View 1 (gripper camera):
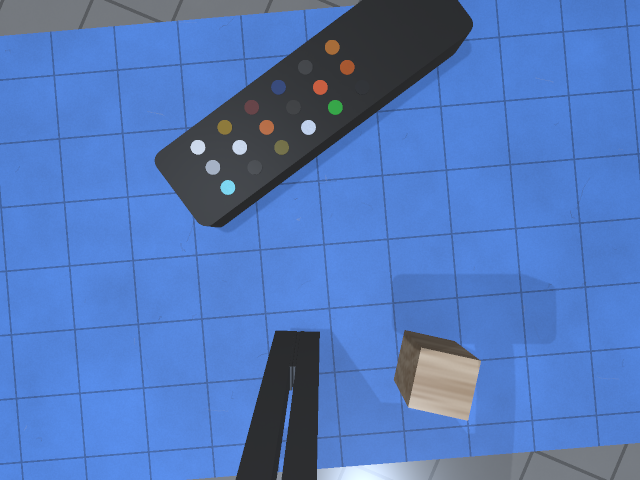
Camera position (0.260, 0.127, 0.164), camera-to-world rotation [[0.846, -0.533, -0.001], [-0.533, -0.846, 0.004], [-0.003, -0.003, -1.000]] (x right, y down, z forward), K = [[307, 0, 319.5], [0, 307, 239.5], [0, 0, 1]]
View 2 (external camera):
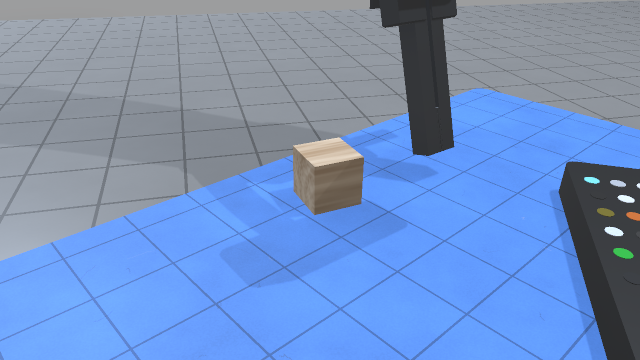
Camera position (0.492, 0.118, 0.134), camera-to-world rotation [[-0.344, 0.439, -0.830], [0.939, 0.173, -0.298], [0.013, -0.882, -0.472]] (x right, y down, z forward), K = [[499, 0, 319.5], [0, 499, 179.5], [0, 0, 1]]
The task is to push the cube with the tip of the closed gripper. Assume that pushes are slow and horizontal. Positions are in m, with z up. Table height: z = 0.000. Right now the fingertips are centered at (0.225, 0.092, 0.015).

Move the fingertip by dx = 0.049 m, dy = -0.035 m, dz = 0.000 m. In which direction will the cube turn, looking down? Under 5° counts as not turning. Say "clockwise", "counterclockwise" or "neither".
clockwise

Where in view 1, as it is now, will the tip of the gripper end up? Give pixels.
(421, 348)
